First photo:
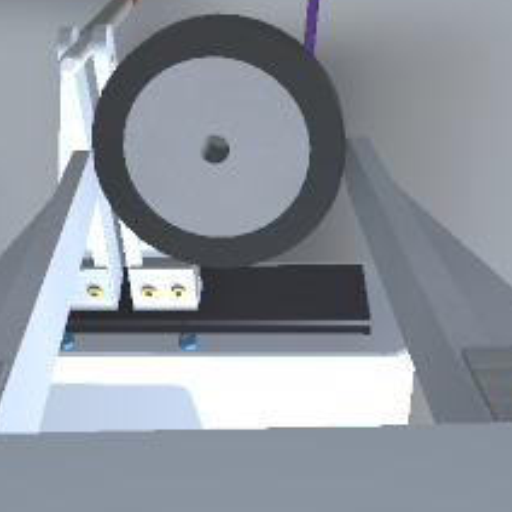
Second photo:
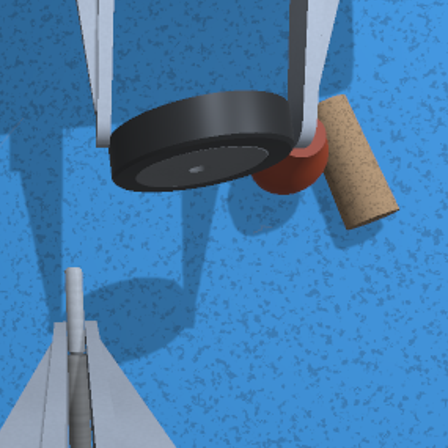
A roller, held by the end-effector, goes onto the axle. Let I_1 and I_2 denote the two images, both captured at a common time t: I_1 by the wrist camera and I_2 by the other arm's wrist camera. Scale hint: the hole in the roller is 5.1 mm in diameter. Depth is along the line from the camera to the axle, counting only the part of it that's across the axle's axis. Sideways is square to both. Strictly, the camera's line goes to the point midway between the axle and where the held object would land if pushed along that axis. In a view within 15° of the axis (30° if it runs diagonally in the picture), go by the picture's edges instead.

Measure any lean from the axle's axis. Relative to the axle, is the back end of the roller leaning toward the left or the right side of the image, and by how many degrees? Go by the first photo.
Toward the left side, 5.0 degrees
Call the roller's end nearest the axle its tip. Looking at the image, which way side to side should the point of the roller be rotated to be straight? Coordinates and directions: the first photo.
Left
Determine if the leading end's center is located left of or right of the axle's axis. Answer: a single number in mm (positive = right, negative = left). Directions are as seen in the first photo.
32
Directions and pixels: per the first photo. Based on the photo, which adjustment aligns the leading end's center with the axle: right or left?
left
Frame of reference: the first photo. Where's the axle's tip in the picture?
(68,64)
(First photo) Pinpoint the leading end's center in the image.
(221,133)
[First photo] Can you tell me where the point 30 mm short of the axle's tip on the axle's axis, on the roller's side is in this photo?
(32,105)
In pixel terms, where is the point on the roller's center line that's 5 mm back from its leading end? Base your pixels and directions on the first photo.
(218,141)
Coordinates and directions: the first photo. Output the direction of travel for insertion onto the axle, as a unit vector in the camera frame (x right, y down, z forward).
[0.13, -0.29, 0.95]
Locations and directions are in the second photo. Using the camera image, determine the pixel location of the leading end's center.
(199,168)
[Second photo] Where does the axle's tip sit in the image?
(73,267)
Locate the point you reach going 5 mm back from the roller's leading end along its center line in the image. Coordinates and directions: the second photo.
(197,149)
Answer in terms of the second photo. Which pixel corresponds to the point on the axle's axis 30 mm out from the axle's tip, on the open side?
(68,154)
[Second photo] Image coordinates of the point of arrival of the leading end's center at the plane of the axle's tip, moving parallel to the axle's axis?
(203,258)
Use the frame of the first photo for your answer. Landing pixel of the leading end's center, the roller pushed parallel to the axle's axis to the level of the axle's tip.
(225,99)
